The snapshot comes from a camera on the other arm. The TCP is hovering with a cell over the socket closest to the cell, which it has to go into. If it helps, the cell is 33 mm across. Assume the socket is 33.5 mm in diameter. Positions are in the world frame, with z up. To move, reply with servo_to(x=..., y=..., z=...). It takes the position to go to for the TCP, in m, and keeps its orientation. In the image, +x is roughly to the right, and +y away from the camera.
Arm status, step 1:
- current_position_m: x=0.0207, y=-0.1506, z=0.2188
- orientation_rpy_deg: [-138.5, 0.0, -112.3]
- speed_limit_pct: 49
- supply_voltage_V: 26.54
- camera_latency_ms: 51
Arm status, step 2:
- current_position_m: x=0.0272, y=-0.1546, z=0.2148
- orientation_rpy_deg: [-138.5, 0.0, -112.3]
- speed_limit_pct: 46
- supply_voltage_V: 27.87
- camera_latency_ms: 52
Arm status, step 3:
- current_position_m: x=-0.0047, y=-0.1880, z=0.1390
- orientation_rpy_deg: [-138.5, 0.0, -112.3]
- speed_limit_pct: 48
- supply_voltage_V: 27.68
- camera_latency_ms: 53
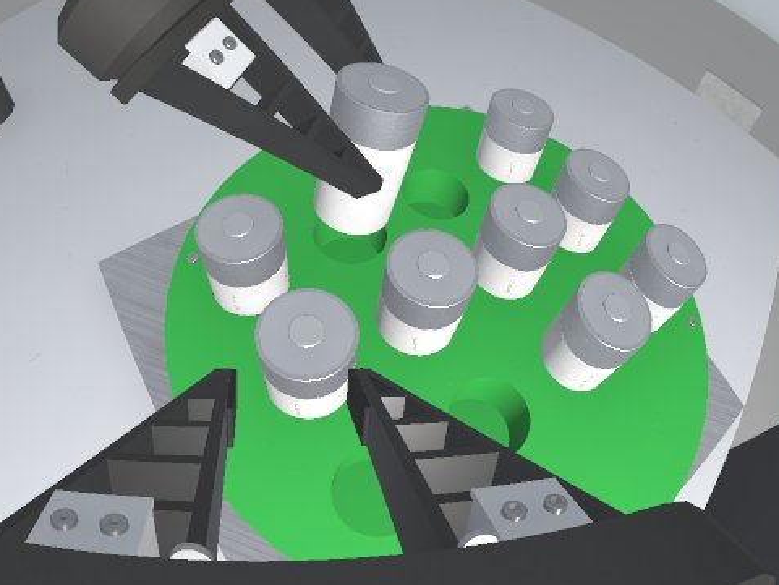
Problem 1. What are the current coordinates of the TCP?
x=-0.0047, y=-0.1880, z=0.1390
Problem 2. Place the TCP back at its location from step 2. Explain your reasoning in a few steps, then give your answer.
Now at x=-0.0047, y=-0.1880, z=0.1390
Move by x=0.0319, y=0.0334, z=0.0758
x: -0.0047 + 0.0319 = 0.0272
y: -0.1880 + 0.0334 = -0.1546
z: 0.1390 + 0.0758 = 0.2148
=> servo_to(x=0.0272, y=-0.1546, z=0.2148)
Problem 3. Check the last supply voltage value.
27.68 V
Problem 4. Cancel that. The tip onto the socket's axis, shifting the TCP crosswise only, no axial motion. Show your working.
Now at x=-0.0047, y=-0.1880, z=0.1390
Move by x=0.0000, y=-0.0017, z=0.0000
x: -0.0047 + 0.0000 = -0.0047
y: -0.1880 - 0.0017 = -0.1897
z: 0.1390 + 0.0000 = 0.1390
=> servo_to(x=-0.0047, y=-0.1897, z=0.1390)
